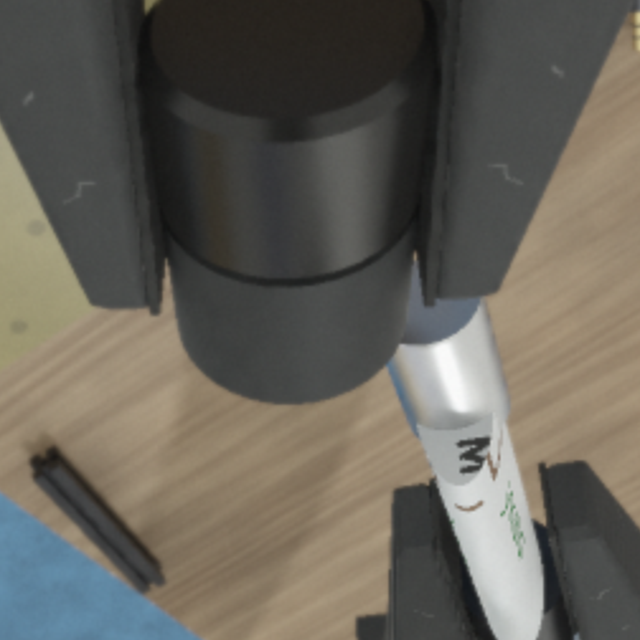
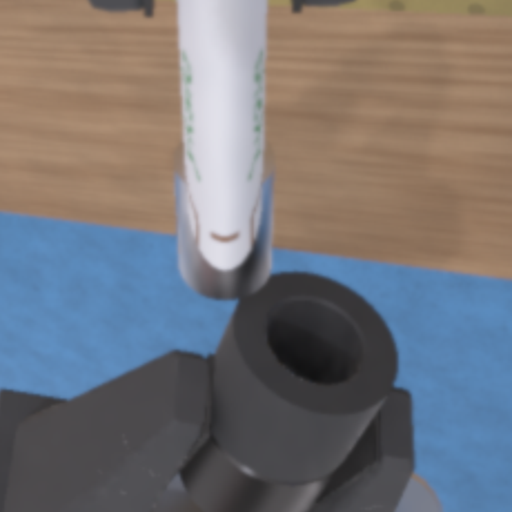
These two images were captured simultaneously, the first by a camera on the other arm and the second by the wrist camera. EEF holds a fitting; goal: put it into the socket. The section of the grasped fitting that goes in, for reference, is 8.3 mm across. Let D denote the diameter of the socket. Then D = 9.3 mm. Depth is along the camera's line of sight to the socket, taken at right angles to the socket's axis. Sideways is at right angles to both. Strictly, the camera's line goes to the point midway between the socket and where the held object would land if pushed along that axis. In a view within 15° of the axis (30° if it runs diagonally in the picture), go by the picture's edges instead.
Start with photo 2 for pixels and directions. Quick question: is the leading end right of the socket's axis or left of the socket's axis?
left
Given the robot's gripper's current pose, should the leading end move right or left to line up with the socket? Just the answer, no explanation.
right
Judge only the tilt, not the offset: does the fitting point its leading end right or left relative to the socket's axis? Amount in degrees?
right, 14°
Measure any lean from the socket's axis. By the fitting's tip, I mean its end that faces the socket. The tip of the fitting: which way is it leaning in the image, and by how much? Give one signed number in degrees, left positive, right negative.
-14°
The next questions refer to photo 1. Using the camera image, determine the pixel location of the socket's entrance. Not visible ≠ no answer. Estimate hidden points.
(290, 310)
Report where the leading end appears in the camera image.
(424, 300)
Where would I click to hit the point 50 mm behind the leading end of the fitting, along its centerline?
(517, 594)
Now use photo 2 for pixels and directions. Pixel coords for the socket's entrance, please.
(316, 339)
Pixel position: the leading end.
(225, 266)
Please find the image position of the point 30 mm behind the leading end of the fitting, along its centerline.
(222, 2)
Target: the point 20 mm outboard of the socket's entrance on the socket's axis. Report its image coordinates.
(396, 194)
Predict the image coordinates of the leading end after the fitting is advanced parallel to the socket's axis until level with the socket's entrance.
(214, 291)
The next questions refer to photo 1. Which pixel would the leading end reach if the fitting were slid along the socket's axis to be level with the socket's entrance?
(429, 266)
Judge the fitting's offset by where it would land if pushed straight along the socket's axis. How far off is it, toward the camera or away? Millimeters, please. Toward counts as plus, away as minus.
-4 mm
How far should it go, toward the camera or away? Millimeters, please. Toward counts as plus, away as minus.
+4 mm
